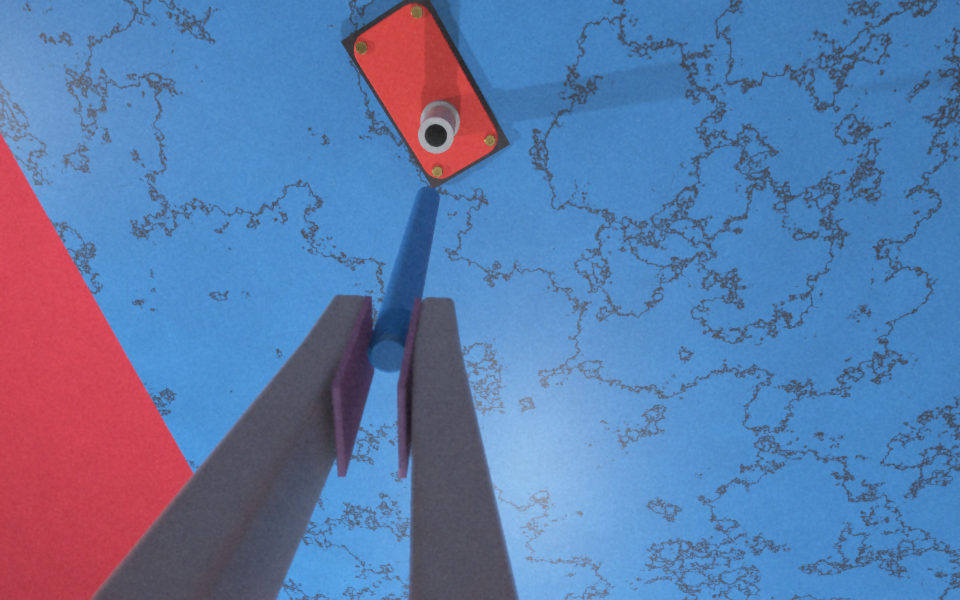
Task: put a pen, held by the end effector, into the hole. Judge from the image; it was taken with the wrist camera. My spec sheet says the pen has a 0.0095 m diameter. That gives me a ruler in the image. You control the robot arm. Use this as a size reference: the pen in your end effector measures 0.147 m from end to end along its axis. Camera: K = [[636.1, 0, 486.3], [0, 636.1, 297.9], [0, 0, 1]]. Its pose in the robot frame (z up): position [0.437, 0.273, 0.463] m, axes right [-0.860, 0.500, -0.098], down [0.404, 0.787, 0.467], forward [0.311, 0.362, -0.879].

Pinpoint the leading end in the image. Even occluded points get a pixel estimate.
(430, 186)

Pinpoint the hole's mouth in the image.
(435, 135)

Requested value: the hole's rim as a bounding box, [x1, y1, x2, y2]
[424, 124, 447, 146]

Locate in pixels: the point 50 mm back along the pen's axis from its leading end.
(422, 221)

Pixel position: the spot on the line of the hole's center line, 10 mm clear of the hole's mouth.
(434, 139)

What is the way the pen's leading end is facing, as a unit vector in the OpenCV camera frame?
[-0.02, -0.41, 0.91]

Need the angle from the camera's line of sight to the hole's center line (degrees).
10°

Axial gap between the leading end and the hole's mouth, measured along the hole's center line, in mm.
Hard to tell when looking along the axis: roughly 11 to 42 mm. A look from the side would settle it.

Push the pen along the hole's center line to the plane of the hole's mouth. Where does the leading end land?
(434, 170)

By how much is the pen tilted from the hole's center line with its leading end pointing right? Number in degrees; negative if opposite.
0

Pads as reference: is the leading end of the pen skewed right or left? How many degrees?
0°

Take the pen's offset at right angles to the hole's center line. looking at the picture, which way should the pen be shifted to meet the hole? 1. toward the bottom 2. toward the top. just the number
2

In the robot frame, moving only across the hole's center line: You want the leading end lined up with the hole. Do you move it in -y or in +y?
-y

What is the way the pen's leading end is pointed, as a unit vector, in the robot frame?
[0.14, 0.00, -0.99]

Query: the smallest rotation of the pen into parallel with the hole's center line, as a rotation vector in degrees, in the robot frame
[0, 0, 0]

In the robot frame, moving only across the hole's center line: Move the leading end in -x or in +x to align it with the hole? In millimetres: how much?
-x, 9.0 mm
